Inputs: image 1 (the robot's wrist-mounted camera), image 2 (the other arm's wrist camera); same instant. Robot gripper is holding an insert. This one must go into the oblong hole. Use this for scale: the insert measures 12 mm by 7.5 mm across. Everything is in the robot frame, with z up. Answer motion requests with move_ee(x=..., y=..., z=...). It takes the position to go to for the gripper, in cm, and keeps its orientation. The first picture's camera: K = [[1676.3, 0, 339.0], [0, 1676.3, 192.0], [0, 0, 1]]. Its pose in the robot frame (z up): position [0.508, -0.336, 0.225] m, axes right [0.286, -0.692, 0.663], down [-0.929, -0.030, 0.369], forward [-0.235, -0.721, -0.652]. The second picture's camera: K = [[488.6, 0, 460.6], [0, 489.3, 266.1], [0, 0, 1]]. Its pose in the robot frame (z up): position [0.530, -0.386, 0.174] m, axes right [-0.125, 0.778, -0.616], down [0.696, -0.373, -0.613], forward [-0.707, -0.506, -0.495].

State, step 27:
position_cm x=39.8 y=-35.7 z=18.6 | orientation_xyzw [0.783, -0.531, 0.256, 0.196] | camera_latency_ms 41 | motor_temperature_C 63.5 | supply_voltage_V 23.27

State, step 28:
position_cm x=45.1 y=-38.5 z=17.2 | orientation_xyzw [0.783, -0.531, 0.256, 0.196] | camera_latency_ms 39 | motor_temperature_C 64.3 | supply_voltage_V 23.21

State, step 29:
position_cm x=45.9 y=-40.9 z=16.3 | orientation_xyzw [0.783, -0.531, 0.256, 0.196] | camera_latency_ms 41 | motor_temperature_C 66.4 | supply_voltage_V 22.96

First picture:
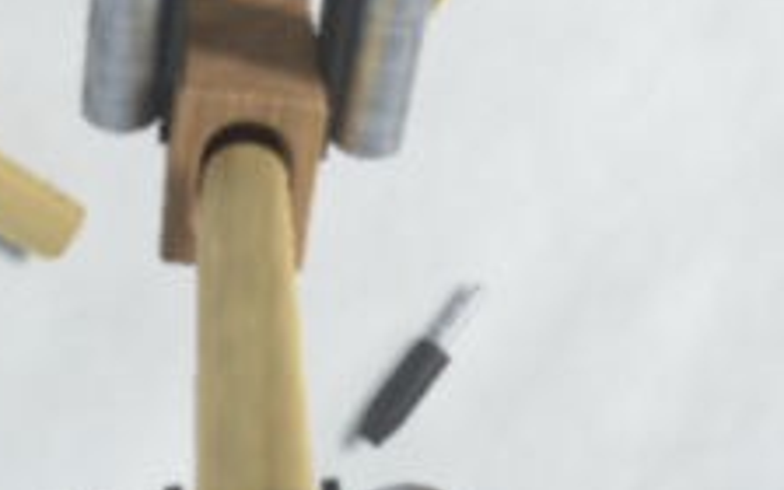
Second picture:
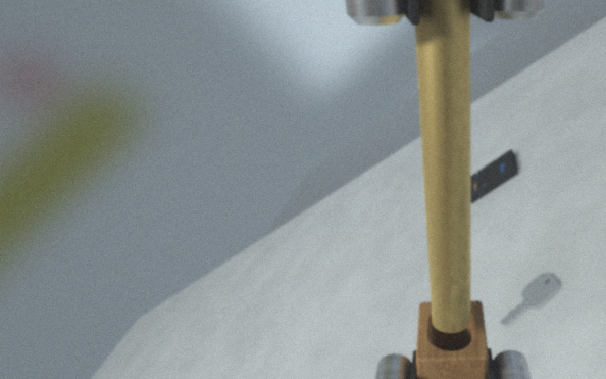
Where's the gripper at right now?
x=45.9 y=-40.9 z=16.3

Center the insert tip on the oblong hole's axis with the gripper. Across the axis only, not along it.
move_ee(x=45.9, y=-40.9, z=16.3)

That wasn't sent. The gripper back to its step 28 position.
move_ee(x=45.1, y=-38.5, z=17.2)
